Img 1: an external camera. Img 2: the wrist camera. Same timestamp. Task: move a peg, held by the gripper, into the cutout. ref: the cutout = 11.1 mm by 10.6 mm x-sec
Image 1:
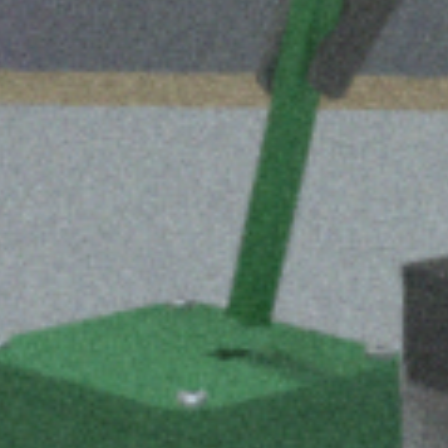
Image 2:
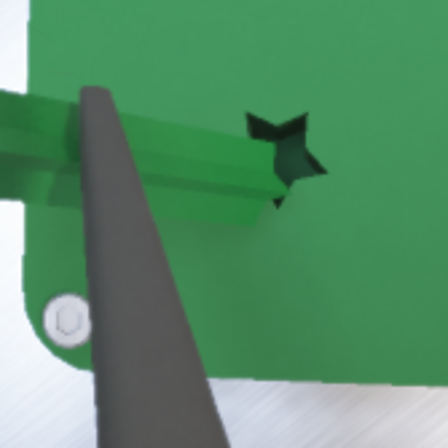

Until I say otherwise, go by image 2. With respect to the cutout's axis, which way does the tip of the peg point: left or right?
right
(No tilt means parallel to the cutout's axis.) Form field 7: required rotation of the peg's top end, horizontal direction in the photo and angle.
Right, 21°
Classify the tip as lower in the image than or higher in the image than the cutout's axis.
lower
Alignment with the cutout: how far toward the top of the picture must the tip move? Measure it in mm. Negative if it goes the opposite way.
+3.0
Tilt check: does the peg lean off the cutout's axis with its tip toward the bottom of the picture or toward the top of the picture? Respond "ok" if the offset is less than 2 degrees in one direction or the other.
ok
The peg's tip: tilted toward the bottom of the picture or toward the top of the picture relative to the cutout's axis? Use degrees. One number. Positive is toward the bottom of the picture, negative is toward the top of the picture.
+1
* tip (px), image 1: (249, 318)
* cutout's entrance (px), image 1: (229, 354)
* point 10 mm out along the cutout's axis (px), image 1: (227, 302)
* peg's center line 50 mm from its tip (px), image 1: (300, 83)
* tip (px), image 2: (252, 181)
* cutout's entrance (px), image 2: (277, 155)
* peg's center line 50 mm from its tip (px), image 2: (24, 146)
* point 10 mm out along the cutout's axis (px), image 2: (275, 150)
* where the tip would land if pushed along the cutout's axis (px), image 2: (254, 183)
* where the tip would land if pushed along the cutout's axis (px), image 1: (250, 353)
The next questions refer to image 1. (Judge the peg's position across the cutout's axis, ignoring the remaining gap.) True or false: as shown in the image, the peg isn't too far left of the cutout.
True
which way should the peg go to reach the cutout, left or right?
left
